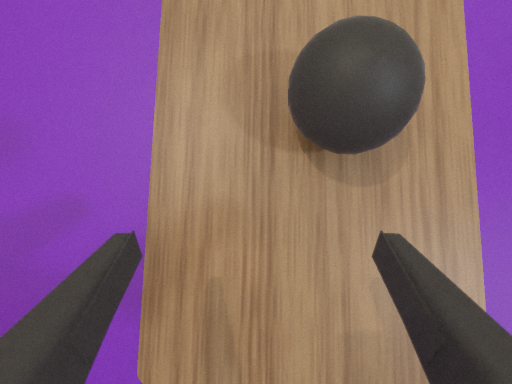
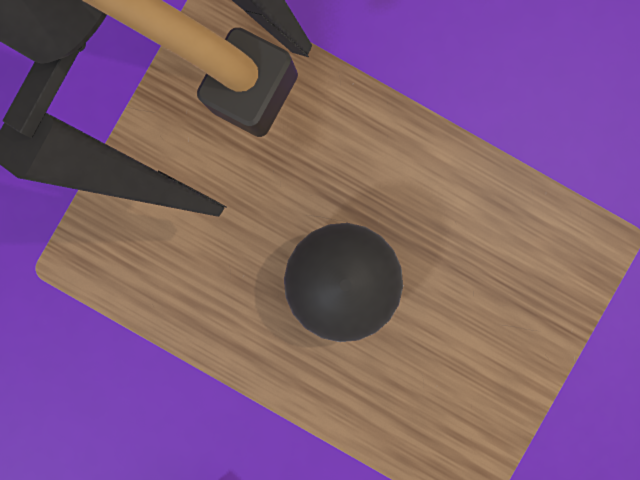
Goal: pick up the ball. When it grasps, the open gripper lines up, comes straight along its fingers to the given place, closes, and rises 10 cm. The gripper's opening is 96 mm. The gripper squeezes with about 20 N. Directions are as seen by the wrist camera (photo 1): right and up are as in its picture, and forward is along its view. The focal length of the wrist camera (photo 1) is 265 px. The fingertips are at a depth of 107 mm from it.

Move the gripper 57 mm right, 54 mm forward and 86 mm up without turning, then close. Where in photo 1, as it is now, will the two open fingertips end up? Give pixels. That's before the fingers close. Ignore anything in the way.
[271, 84] and [429, 84]

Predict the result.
It's held firmly, and lifts cleanly.

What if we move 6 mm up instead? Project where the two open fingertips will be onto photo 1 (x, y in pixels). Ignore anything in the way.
[138, 229] and [375, 229]

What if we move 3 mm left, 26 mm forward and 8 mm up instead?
[155, 217] and [346, 217]
